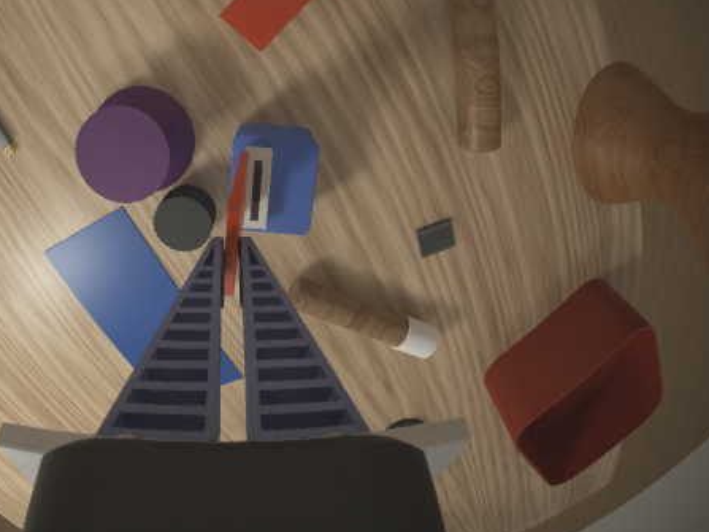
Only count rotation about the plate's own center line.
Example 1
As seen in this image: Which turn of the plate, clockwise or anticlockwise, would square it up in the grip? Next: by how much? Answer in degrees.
4° anticlockwise
